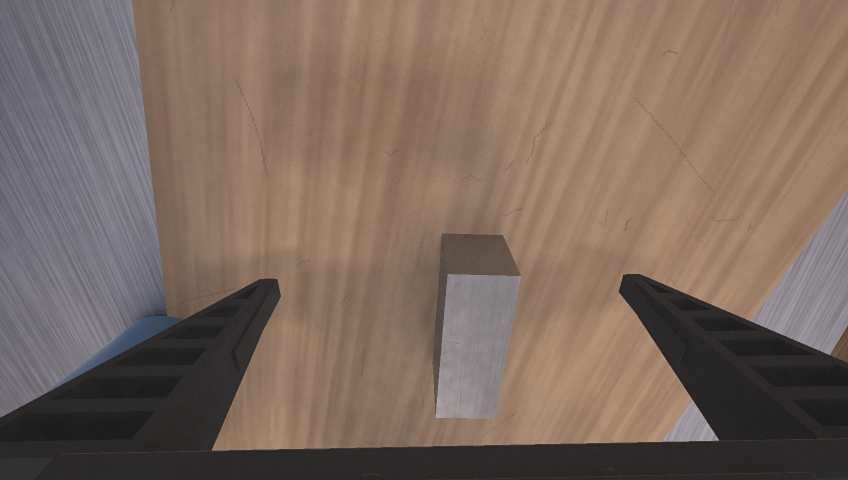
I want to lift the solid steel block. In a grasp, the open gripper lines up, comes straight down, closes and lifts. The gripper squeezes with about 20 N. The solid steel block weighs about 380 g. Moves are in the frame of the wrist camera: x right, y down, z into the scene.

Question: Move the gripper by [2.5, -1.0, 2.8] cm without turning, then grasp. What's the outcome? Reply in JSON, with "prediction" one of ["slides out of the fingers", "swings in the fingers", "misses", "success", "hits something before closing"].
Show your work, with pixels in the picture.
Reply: Open fingertips: [373, 250] and [649, 247]
Their height above the table: 0.8 cm
Way in: clear.
The fingers overlap it by 2.2 cm from their tips.
Width at the pads: 2.4 cm
Once gripped, the pads press on it about 5° from head-on.
Weight: about 380 g
Center of mass: [468, 327], 3.3 cm horizontally from the middle of where it's gripped
The pads can hold that.
Answer: {"prediction": "success"}
